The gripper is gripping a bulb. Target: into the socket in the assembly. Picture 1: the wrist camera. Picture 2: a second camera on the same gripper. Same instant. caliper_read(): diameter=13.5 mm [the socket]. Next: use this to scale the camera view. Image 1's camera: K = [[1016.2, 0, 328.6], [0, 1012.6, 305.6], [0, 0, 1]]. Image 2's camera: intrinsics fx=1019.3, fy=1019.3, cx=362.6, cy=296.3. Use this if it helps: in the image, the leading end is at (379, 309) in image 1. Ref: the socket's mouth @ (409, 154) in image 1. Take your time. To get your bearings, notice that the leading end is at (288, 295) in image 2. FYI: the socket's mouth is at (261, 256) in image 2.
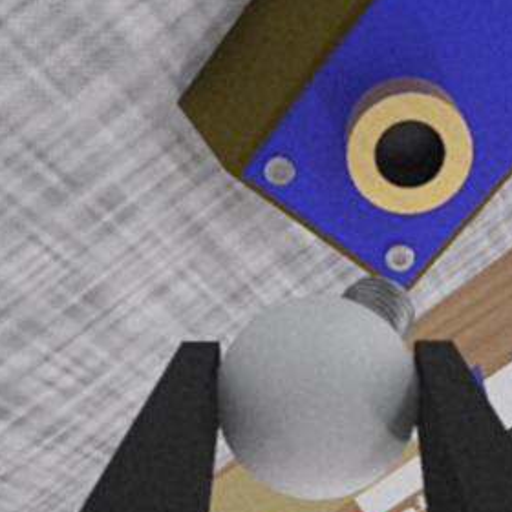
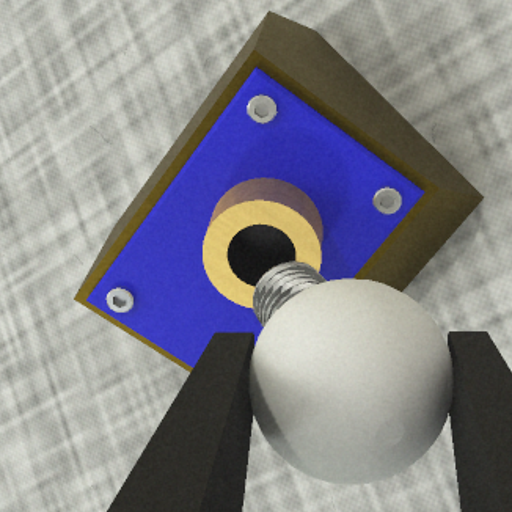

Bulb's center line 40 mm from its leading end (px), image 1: (281, 447)
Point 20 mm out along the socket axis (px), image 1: (419, 189)
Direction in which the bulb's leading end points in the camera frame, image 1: [0.34, -0.41, 0.85]
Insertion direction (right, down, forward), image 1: [-0.01, -0.43, 0.90]
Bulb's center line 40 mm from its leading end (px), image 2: (388, 430)
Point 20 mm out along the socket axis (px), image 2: (253, 301)
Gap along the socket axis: 42.1 mm
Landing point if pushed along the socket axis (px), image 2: (300, 199)
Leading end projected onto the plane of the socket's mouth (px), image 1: (366, 214)
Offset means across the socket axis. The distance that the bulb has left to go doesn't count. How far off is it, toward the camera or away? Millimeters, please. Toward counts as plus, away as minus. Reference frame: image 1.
-9.8 mm
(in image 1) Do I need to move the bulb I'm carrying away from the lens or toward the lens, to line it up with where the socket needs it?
I need to move it toward the lens.
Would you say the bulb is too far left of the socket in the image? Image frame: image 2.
No
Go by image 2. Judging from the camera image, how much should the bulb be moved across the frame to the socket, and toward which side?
5.6 mm toward the left
